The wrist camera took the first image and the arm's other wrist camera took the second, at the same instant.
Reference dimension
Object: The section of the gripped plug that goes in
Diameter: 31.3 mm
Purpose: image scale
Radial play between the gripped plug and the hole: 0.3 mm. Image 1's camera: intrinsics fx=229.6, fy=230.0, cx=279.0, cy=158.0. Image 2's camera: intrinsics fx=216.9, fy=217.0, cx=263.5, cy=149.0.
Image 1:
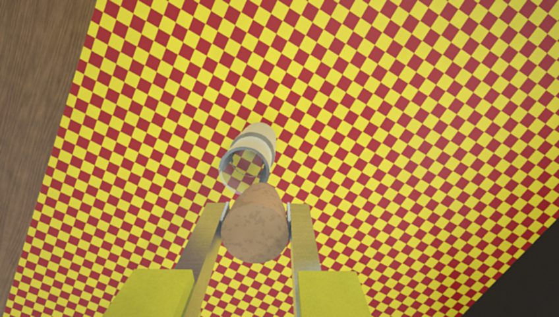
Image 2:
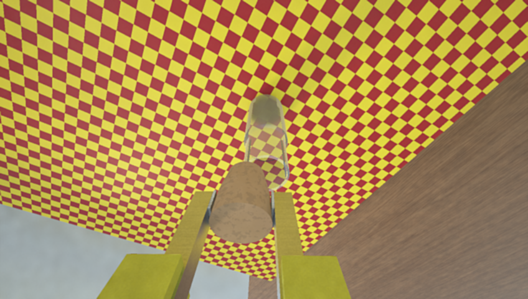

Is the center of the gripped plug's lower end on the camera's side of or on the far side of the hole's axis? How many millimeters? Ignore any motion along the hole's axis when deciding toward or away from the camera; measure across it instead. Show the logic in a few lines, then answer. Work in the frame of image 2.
Image 2: leading end at (246, 175), hole at (265, 174)
Image 1: leading end at (261, 199), hole at (244, 171)
Let g be the gap along the axis, d the offset away from image 2's camera, and s the offset to the right in image 2
s ≈ -14.0 mm
In image 2 it looks 0.8 mm out along the axis: 0.64 g + 0.76 d + 0.05 s = 0.8
In image 1 it looks 12.0 mm out along the axis: 0.35 g - 0.86 d + 0.36 s = 12.0
Solving: g = 17.4 mm, d = -12.7 mm
Final answer: Camera's side, 12.7 mm

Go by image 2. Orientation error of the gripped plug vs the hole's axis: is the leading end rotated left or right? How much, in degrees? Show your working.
Leading end at (246, 175)
30 mm back along its center line: (242, 210)
If it were straight, that would be at (242, 210)
The difference has a component of 0.0 px right
At about 1.8 px/mm, that's 0.0 / 1.8 = 0.0 mm
Its back end leans asin(0.0 / 30) = 0° that way
Final answer: 0°
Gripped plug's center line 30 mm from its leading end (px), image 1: (256, 224)
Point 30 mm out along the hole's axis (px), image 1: (236, 188)
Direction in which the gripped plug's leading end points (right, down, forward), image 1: [0.00, -0.27, 0.96]
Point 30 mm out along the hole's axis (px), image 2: (266, 203)
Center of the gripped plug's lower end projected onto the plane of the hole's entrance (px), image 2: (248, 160)
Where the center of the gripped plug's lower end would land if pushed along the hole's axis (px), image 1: (263, 189)
